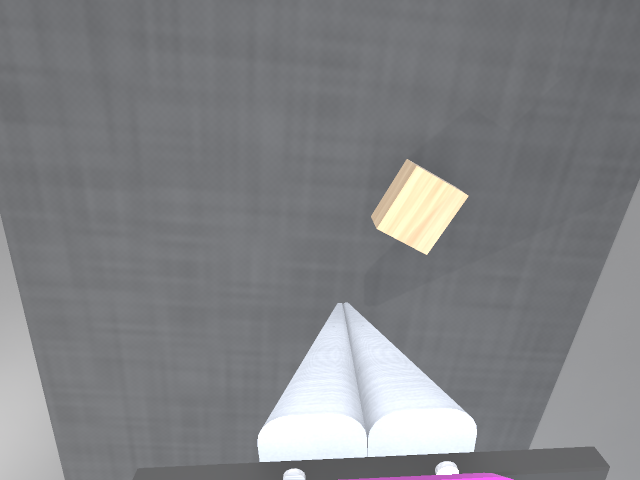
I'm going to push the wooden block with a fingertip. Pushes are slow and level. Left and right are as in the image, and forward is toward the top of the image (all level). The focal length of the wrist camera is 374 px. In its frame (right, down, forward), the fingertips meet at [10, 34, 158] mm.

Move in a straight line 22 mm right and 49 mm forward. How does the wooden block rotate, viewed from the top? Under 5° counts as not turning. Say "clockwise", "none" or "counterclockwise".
clockwise
